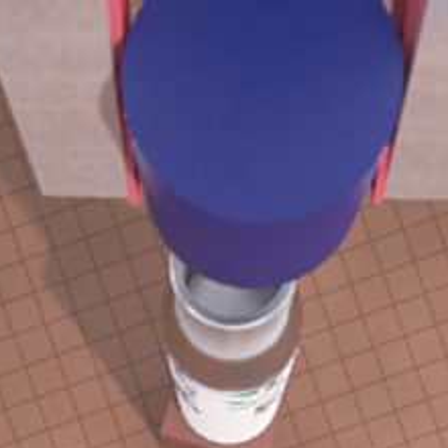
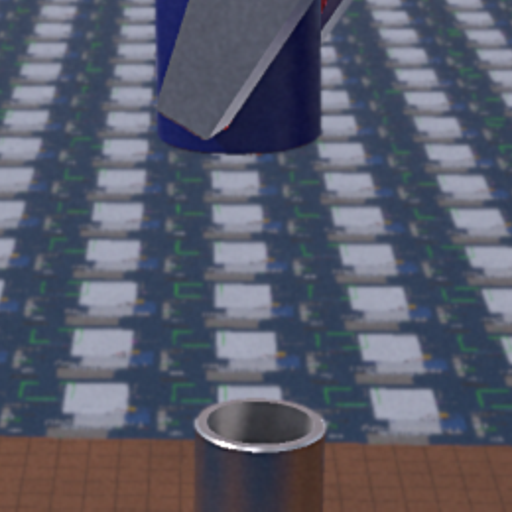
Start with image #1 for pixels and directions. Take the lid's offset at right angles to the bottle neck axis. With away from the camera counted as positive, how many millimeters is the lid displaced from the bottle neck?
-2.9 mm
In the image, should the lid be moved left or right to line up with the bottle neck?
Left
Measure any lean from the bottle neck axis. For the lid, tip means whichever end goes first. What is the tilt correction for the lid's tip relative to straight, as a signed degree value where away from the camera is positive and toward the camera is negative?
-2°
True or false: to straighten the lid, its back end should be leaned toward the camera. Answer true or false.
false
